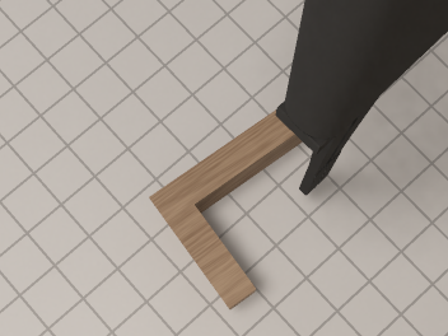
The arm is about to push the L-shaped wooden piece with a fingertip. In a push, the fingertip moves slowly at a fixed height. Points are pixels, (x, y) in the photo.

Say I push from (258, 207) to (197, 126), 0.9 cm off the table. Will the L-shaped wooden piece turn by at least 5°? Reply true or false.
true
